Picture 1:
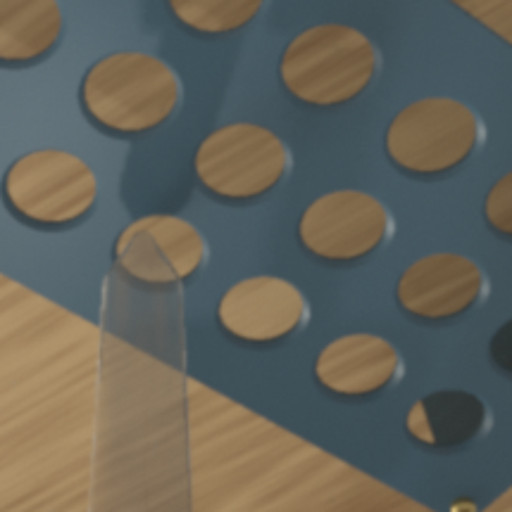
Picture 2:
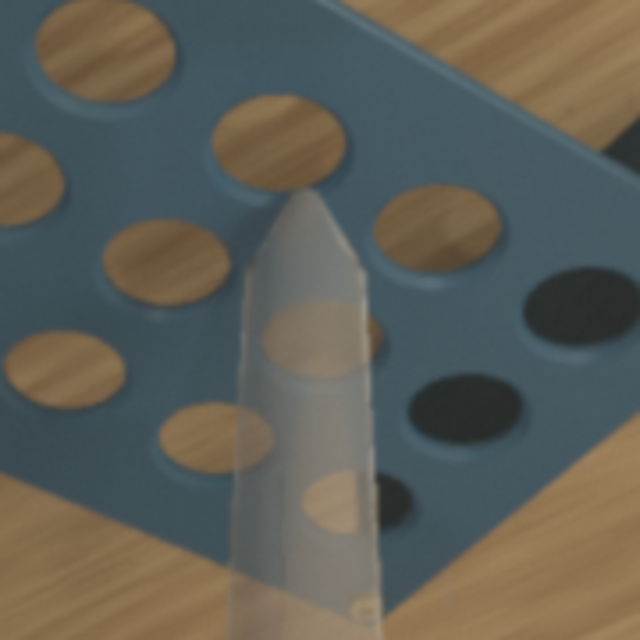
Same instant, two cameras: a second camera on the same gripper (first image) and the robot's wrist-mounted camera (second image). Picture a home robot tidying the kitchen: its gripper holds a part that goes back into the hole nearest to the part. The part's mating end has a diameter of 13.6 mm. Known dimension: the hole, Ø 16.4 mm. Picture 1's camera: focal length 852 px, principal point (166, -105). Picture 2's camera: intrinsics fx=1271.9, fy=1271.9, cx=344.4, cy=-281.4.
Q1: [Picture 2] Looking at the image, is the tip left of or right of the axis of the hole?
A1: Right
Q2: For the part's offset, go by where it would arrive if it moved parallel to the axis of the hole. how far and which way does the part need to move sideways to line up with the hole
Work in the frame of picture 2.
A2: 3 mm left
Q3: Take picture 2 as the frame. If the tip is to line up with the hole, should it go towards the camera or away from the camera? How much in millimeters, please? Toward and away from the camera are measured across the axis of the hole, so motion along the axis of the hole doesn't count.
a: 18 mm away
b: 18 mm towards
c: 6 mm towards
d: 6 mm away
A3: c
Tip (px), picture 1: (142, 237)
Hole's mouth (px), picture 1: (160, 254)
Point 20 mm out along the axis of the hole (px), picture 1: (161, 340)
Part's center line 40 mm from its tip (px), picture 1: (141, 437)
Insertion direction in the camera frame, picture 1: [-0.02, -0.33, 0.94]
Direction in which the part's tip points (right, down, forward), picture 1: [-0.02, -0.33, 0.94]
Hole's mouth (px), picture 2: (278, 152)
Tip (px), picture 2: (305, 199)
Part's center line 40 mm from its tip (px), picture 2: (304, 525)
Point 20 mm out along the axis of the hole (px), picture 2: (274, 289)
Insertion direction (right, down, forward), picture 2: [-0.03, -0.43, 0.90]
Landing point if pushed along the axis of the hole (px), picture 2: (305, 187)
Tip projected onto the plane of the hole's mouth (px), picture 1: (142, 230)
